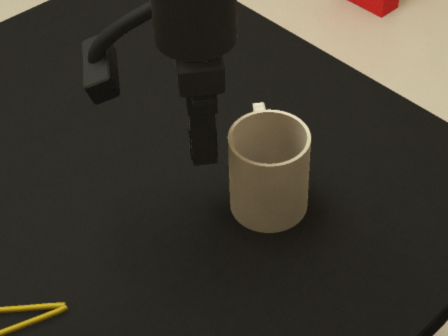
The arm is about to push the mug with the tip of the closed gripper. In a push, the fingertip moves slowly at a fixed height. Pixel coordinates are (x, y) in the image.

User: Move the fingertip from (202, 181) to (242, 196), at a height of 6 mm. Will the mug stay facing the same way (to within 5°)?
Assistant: No.
